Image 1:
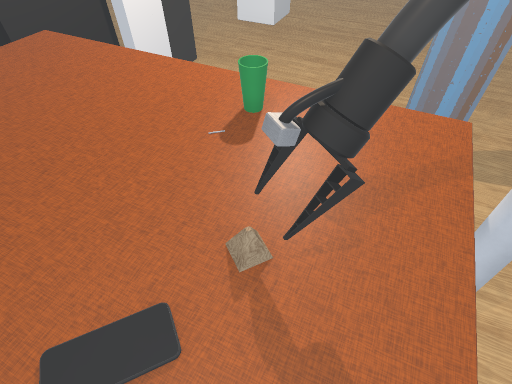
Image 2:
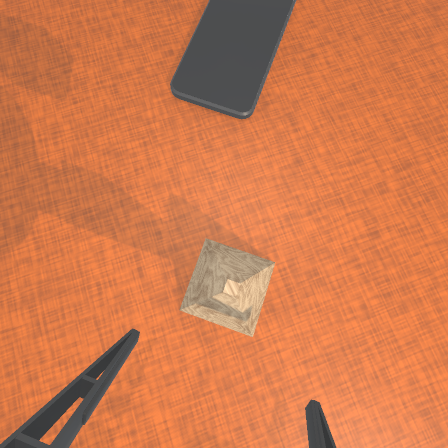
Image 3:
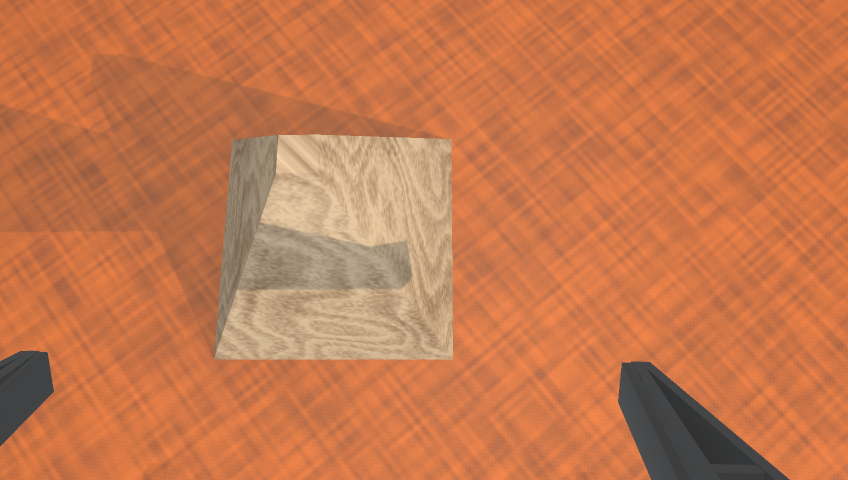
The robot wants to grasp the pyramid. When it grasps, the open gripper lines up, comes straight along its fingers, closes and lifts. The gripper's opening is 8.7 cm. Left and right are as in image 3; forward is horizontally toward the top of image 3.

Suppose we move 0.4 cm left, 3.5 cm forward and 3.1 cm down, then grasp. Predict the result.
It's held firmly, and lifts cleanly.
